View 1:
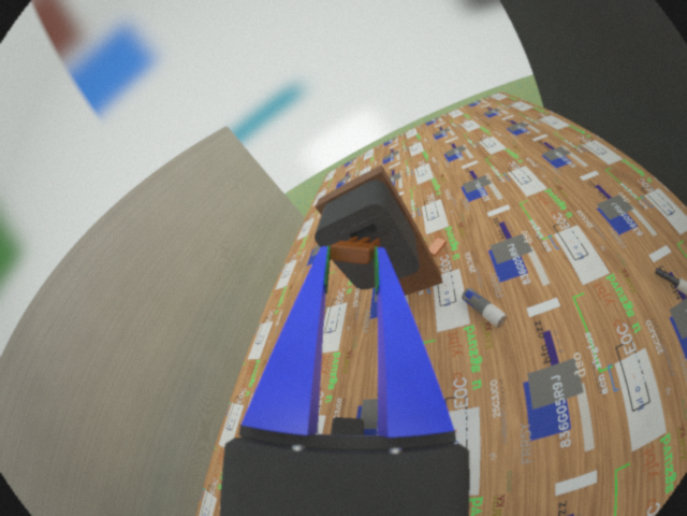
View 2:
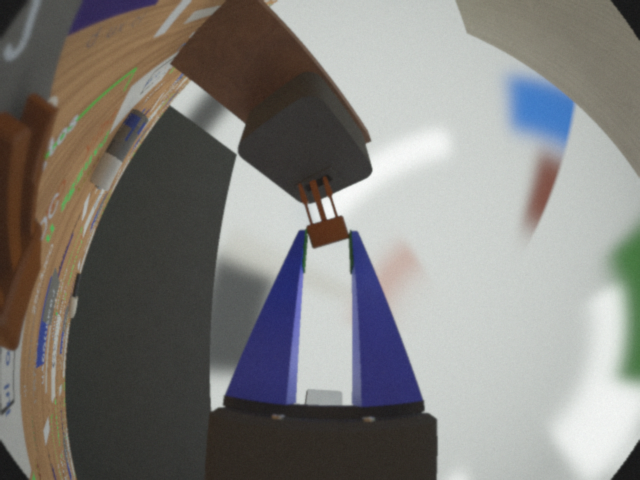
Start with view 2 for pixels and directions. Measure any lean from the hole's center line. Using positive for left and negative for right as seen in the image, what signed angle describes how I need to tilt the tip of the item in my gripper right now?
-13.5°

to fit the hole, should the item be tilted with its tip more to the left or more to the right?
right

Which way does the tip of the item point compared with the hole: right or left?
Left

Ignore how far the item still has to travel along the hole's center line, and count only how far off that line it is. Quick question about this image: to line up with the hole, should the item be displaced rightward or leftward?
It should be displaced rightward.

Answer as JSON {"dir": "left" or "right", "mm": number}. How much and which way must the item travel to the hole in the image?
{"dir": "right", "mm": 3.5}

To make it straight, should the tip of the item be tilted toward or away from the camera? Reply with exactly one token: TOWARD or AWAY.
AWAY

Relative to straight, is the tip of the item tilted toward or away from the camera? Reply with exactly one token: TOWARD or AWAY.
TOWARD

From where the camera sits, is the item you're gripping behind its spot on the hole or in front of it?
In front

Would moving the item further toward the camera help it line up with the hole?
No

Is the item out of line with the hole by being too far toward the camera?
Yes
